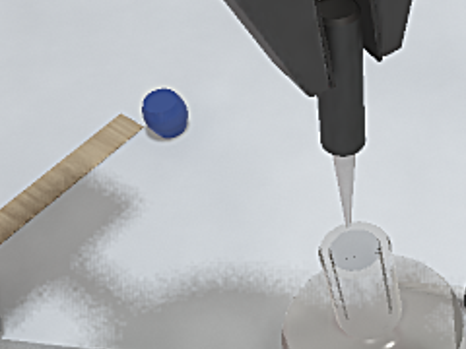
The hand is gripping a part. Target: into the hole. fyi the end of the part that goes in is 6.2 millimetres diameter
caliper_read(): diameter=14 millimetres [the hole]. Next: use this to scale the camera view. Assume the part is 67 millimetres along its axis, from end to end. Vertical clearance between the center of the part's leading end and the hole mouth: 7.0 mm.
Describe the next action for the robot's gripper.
Tilt the part's tail end 6.3° to the left, pivoting on its tip. Then guide it straight in.
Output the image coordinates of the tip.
(348, 226)
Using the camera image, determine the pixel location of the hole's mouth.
(354, 249)
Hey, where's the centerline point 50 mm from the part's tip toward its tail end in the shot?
(339, 74)
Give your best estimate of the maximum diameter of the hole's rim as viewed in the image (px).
52 px
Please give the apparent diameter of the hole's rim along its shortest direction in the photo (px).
41 px
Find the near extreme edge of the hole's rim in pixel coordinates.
(359, 270)
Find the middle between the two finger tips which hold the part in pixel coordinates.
(337, 56)
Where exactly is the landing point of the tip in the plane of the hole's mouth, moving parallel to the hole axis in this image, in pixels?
(351, 242)
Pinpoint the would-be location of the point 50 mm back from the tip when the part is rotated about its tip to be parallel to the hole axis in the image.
(315, 82)
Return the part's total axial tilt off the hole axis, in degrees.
6.5°
